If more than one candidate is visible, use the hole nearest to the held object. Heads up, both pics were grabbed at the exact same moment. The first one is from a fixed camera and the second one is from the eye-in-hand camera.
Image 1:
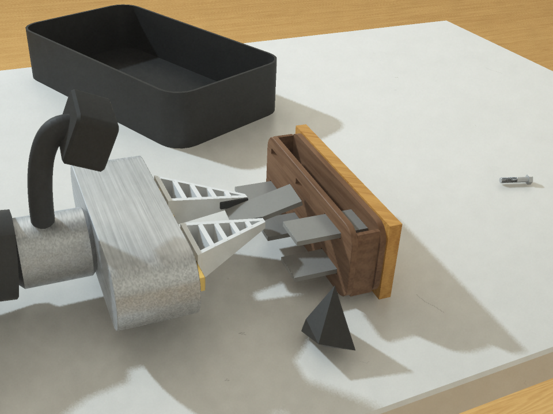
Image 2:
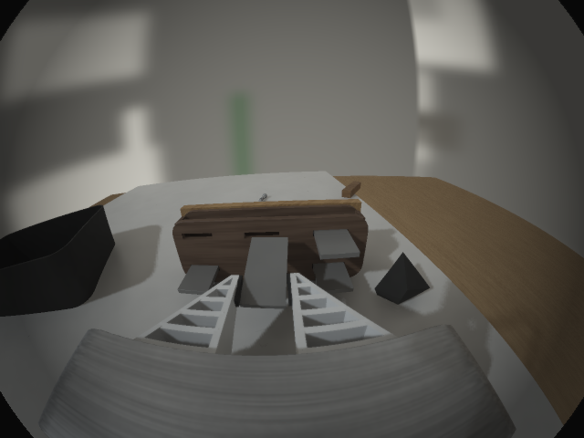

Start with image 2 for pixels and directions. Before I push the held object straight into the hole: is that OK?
No. Swing the held object's rear end 16.4° toward the camera, pivoting on its tip. Shift the held object 6.2 mm left and 2.5 mm away from the camera. Then guide it straight in.
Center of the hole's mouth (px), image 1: (302, 189)
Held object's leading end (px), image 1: (296, 194)
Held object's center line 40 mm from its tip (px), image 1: (243, 215)
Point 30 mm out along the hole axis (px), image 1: (262, 195)
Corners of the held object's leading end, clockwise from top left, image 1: (290, 183), (301, 201), (302, 205), (291, 187)
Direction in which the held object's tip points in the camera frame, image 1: [0.92, -0.37, 0.13]
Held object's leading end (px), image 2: (269, 238)
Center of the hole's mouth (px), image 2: (261, 235)
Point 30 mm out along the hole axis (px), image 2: (256, 259)
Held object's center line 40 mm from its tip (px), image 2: (264, 291)
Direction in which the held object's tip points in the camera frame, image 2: [0.00, -0.63, 0.78]
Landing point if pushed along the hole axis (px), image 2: (270, 233)
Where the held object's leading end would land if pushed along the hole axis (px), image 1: (306, 192)
